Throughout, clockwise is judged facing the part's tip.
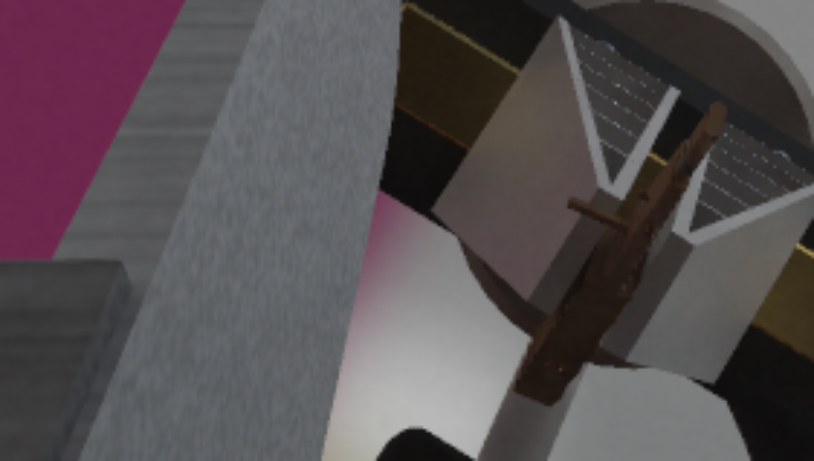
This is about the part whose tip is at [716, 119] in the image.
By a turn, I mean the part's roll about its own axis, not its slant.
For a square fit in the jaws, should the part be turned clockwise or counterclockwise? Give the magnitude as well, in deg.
Clockwise, 9°
